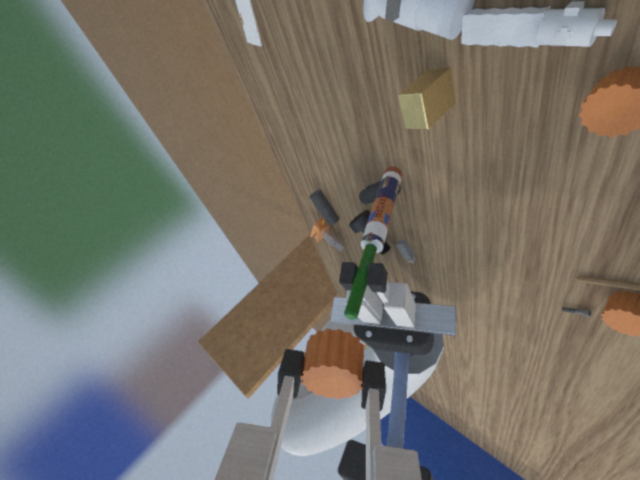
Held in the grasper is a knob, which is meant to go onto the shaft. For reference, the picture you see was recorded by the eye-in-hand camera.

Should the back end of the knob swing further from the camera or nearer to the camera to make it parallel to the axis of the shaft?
Further
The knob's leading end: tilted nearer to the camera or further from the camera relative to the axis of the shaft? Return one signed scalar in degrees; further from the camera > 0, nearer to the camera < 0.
10
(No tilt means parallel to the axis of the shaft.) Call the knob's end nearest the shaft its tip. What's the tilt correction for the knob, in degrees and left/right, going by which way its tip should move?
9° right
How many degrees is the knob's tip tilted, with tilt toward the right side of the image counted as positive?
-9°
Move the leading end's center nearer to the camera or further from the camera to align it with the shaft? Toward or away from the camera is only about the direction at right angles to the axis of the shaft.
Further
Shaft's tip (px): x=350, y=317
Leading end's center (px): x=335, y=346
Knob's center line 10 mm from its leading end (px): x=333, y=365
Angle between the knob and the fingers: 15 degrees
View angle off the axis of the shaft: 60 degrees
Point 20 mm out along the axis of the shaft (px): x=340, y=350
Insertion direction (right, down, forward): [0.31, -0.70, 0.65]
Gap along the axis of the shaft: 24.6 mm
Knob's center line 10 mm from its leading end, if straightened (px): x=329, y=365
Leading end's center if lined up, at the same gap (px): x=338, y=358
